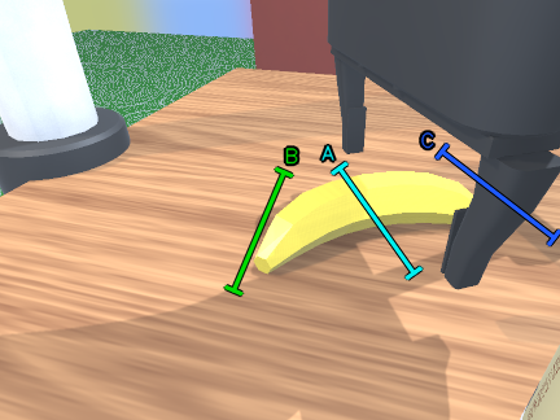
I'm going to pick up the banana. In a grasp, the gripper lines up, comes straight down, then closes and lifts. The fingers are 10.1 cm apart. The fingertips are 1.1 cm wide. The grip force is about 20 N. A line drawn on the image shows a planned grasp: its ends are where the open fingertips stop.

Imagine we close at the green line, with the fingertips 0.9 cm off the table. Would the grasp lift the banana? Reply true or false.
false
